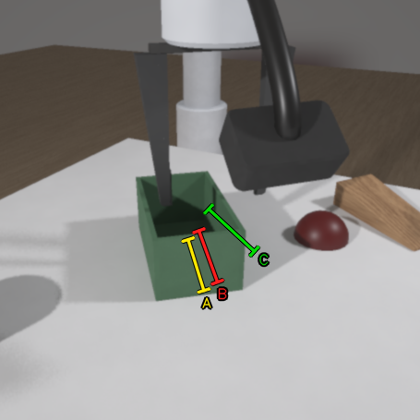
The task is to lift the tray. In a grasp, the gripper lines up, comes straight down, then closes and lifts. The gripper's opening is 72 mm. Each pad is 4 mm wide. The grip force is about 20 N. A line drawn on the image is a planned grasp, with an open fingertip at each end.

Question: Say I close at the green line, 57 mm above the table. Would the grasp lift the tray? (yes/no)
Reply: no
